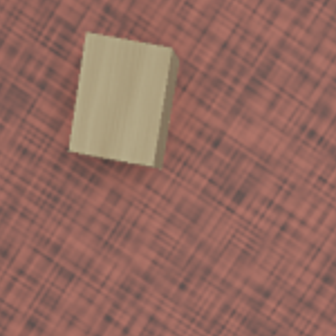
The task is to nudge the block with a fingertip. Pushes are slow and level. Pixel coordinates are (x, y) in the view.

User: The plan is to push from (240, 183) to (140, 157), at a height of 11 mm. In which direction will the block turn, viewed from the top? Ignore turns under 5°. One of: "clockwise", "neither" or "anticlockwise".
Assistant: clockwise

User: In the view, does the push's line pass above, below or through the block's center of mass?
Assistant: Below it

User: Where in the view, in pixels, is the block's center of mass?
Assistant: (126, 104)

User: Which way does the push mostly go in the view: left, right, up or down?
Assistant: left
